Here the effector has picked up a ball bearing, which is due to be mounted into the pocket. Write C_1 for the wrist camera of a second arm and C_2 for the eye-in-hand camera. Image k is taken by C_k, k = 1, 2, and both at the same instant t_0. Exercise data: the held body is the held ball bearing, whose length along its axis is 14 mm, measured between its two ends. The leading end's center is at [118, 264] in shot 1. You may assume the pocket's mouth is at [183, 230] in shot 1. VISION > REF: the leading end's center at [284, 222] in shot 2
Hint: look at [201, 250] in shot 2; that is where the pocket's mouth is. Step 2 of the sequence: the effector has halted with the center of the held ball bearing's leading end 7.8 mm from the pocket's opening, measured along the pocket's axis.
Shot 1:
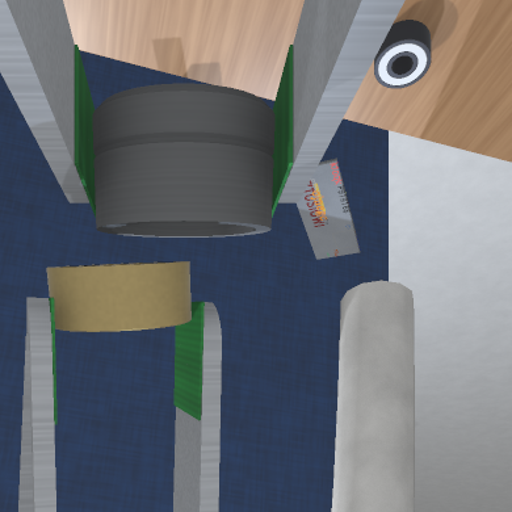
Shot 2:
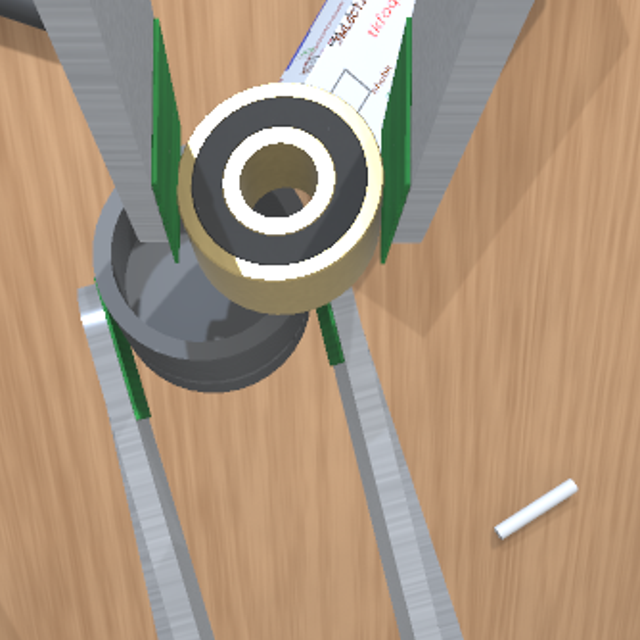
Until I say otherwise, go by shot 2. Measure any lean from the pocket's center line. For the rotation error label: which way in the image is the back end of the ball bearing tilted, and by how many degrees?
Left, 3°
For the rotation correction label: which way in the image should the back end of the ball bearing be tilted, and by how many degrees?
Right, 3°
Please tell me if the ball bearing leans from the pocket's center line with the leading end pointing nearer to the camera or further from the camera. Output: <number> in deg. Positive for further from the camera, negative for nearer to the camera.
-3
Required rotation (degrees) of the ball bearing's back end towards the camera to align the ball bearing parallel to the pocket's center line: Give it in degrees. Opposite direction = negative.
3
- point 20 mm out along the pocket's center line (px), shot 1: [183, 317]
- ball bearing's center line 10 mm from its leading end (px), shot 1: [121, 307]
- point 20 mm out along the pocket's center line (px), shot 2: [187, 198]
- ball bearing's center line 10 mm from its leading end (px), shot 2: [280, 192]
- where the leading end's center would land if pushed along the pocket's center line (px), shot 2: [285, 241]
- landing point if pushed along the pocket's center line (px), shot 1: [117, 229]
